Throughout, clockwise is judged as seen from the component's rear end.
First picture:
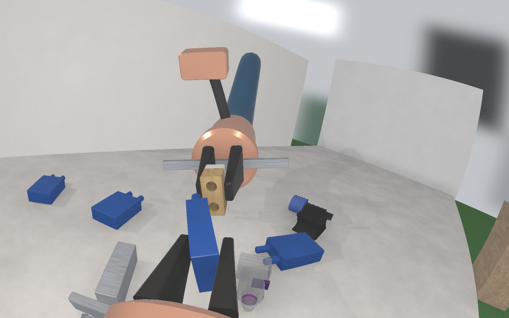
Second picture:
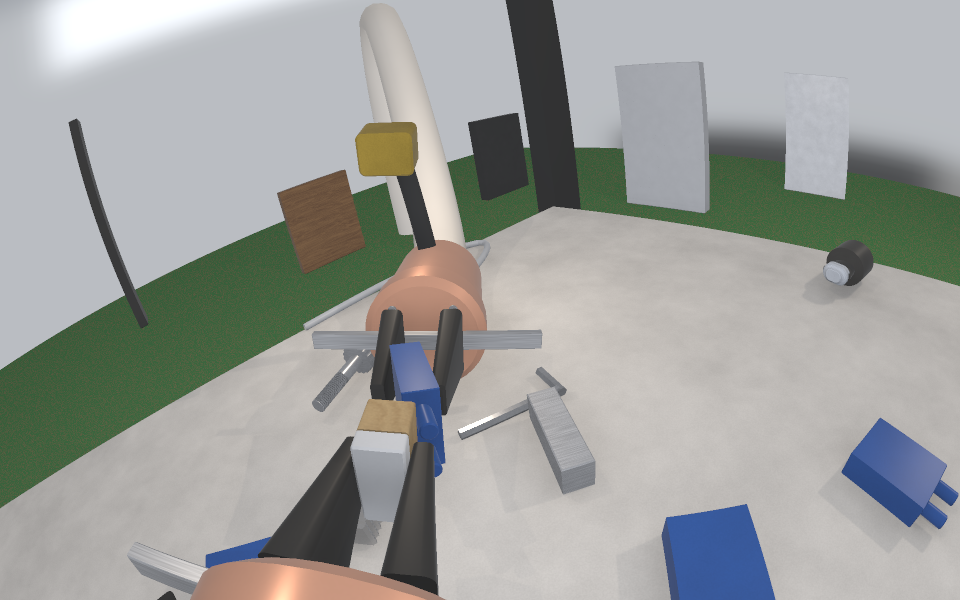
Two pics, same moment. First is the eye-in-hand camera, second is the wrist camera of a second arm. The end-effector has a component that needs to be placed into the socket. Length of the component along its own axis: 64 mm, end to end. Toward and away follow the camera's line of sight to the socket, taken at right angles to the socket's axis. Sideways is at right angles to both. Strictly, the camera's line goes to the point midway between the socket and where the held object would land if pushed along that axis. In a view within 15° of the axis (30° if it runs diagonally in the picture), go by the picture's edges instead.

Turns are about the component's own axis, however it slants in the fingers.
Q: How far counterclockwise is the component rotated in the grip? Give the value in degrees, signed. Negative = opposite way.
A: -1
